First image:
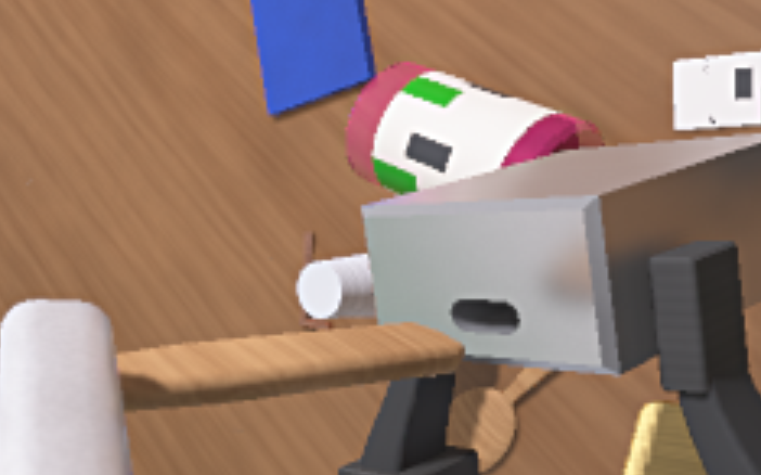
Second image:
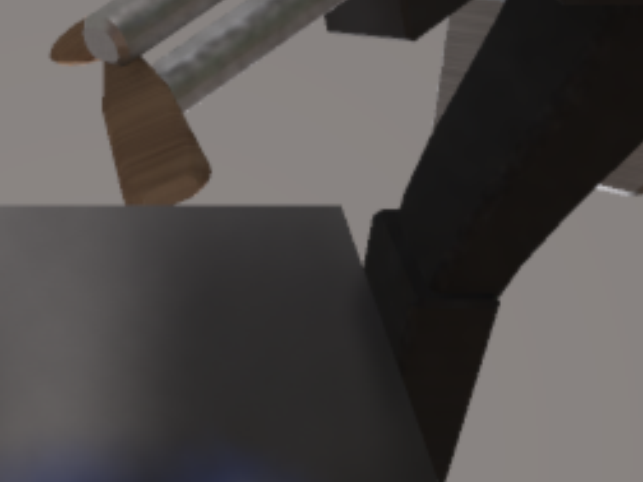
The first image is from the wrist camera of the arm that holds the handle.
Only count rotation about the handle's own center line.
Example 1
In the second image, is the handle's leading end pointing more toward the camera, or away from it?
Toward
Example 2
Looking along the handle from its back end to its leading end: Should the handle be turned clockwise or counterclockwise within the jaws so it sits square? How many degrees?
0°
